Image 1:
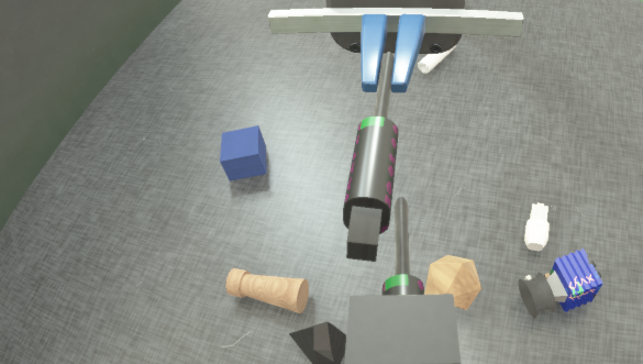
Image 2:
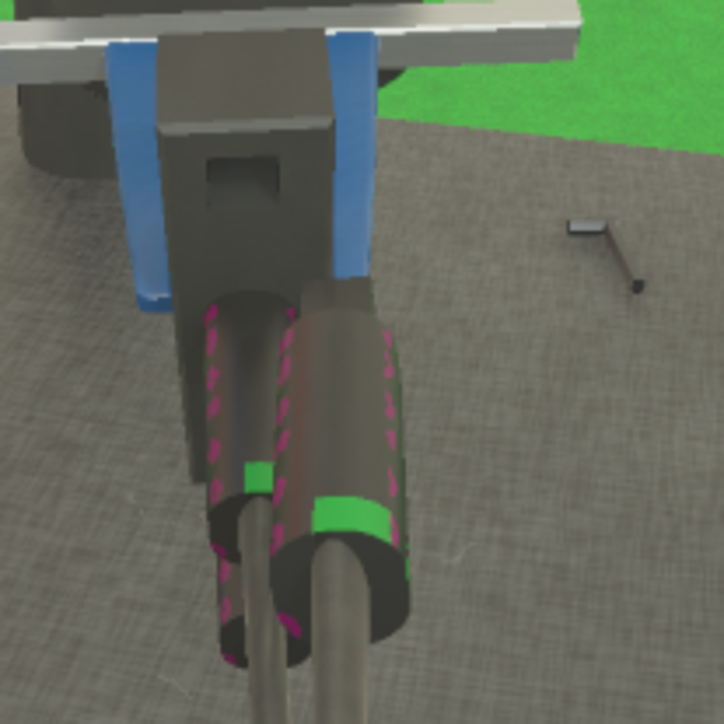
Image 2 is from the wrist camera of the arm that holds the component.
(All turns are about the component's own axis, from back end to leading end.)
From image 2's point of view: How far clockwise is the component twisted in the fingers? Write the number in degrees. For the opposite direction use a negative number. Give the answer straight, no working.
-7

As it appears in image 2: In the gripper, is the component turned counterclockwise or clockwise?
counterclockwise

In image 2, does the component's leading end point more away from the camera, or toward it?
away
